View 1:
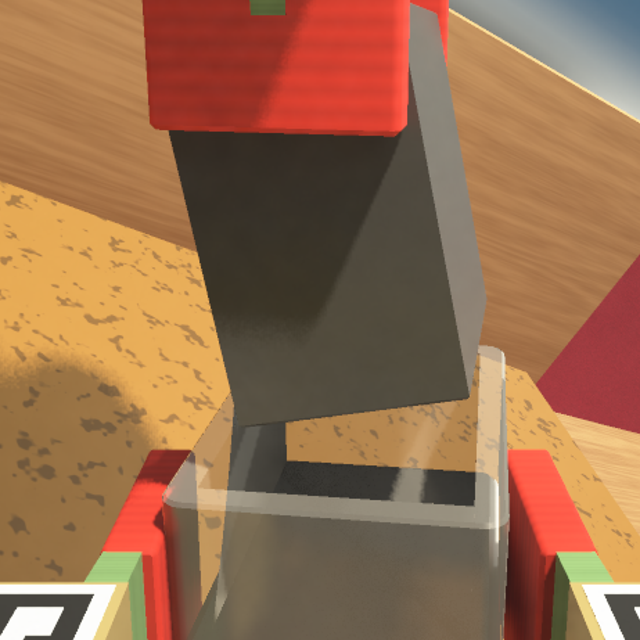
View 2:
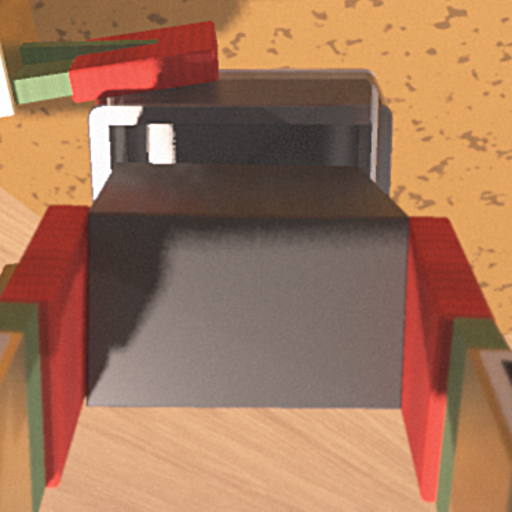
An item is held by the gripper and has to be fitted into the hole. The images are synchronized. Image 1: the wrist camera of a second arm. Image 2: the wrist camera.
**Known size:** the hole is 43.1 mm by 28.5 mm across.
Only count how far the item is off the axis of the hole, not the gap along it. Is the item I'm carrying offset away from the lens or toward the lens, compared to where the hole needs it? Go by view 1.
It's offset toward the lens.
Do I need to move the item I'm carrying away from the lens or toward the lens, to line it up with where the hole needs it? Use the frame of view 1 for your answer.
I need to move it away from the lens.
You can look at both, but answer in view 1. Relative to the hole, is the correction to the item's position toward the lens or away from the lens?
Away from the lens
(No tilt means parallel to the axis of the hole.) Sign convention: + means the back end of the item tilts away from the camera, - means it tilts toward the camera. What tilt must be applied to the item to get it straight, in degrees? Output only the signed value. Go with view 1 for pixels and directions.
-5.0
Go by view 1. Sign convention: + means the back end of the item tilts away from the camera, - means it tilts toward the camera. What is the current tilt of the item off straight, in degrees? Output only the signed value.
+5.0
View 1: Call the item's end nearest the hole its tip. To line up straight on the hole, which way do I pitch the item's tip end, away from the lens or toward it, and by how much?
Away from the lens, 5.0°
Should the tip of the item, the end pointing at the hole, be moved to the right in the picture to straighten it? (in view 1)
No
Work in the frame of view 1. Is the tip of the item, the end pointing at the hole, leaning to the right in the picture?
Yes
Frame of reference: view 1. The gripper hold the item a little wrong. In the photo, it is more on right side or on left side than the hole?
Right side
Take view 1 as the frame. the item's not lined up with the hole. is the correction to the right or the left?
to the left
